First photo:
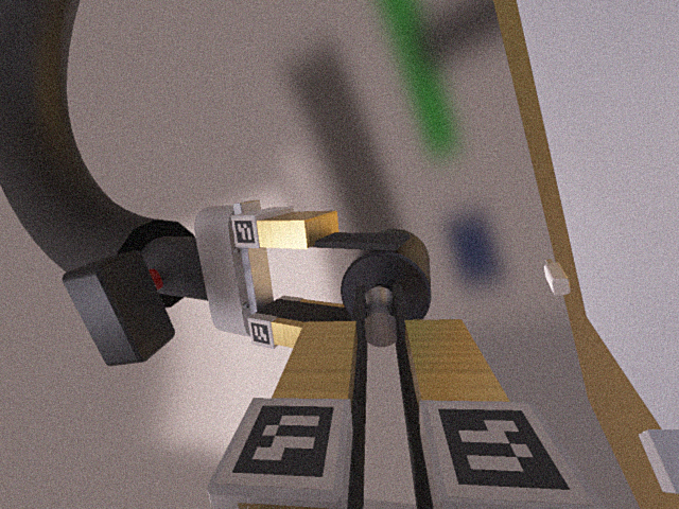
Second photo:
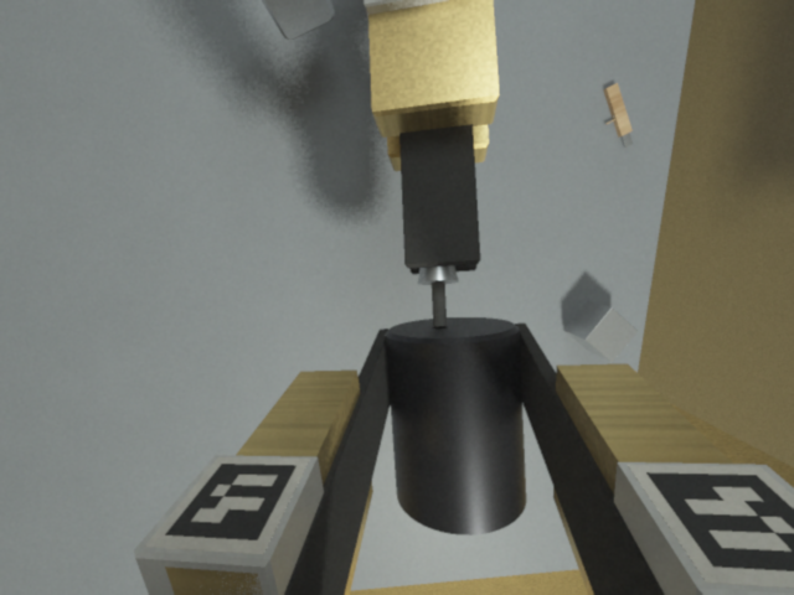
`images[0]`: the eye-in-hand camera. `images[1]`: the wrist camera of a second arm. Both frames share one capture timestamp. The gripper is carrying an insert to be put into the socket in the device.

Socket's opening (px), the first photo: (378,289)
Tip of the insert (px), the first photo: (378,289)
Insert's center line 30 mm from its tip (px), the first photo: (380,321)
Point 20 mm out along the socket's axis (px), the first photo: (371,308)
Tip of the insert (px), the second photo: (440,326)
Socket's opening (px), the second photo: (440,327)
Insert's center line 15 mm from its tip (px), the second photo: (437,277)
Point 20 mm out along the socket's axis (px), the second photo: (436,262)
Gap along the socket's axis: 0.4 mm
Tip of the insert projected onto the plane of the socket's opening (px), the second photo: (440,327)
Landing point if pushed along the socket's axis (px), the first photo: (378,289)
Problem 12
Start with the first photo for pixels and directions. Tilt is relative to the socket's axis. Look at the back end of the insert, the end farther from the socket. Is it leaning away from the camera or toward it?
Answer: Toward it
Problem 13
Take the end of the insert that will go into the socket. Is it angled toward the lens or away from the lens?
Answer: Away from the lens
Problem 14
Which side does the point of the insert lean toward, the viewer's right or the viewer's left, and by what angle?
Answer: The viewer's left, 8°
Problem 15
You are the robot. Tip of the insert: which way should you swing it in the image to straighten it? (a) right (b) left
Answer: a
